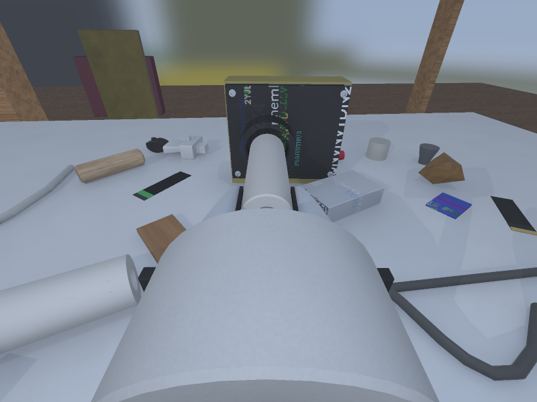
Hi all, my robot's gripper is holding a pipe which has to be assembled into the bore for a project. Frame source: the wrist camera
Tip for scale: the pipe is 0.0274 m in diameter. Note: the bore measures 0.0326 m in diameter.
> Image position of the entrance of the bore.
(267, 150)
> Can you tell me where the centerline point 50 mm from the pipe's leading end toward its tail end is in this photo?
(267, 181)
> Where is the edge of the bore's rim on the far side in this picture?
(267, 168)
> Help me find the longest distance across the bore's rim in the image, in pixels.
41 px
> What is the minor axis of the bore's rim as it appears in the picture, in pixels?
38 px
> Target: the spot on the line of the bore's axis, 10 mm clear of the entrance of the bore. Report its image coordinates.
(267, 155)
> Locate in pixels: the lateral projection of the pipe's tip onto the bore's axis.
(267, 150)
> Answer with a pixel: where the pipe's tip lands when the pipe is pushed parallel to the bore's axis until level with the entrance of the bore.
(267, 150)
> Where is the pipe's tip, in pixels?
(267, 150)
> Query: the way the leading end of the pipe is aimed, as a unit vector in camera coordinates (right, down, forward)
[0.00, -0.56, 0.83]
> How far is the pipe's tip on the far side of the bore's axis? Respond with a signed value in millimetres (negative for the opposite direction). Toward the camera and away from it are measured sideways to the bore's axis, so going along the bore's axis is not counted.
0.3
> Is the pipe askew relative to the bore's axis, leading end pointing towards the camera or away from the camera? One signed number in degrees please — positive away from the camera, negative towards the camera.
0
